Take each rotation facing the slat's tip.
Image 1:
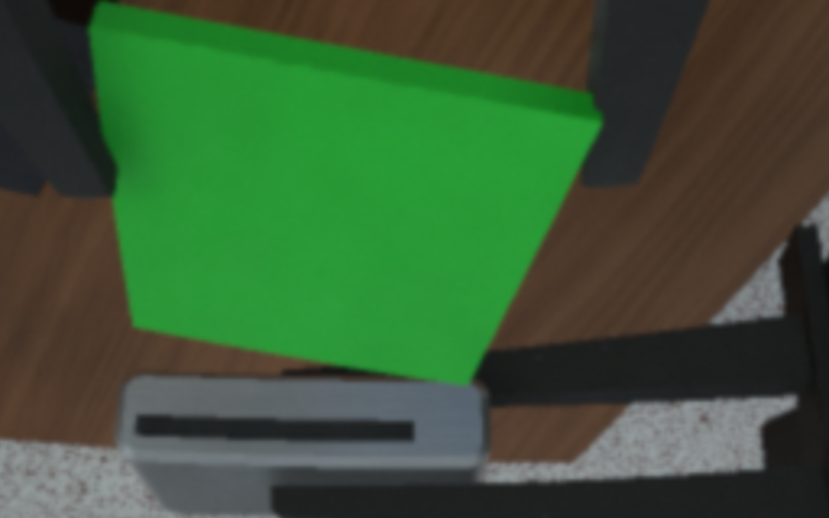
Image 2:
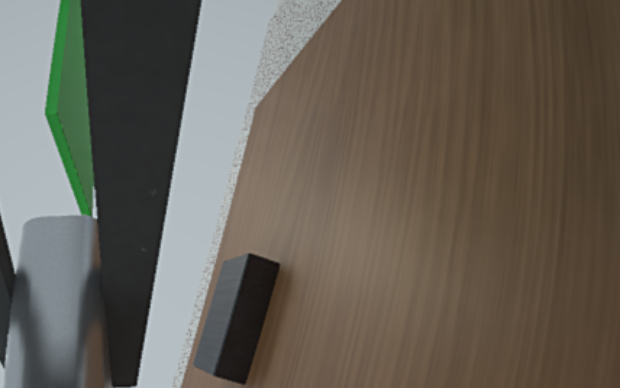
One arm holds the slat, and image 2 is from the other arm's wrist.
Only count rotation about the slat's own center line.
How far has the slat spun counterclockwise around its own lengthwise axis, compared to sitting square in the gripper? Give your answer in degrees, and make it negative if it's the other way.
7

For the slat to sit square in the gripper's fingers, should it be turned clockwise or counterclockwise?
Clockwise
